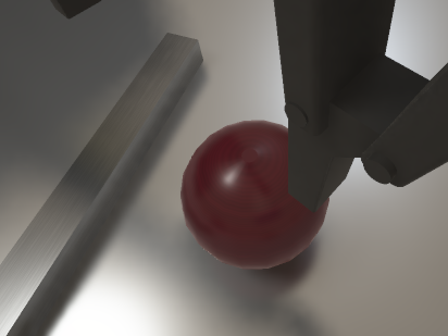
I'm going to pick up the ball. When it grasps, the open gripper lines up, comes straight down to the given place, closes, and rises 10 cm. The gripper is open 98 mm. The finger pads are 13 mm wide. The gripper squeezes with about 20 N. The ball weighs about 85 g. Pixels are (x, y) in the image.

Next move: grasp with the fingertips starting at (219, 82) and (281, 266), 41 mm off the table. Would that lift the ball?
Yes
